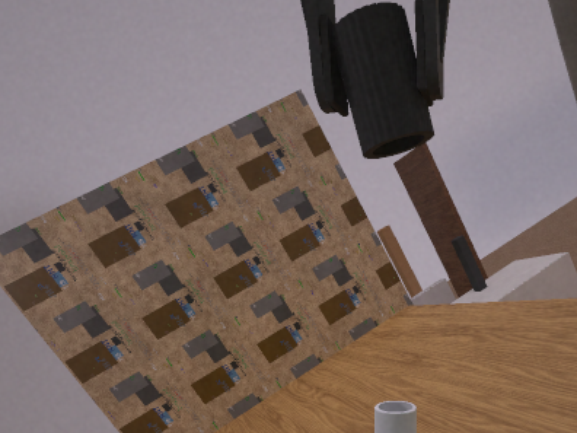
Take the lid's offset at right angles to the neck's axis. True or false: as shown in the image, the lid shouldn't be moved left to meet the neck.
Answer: False
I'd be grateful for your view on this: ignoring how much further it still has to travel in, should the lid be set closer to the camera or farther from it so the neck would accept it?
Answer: closer
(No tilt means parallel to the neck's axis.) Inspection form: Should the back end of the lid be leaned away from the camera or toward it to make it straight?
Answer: The back end should be leaned 4° toward the camera.
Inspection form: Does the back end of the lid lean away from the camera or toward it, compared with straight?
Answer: The back end leans 4° away from the camera.
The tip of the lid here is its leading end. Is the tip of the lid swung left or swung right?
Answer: It's swung right.
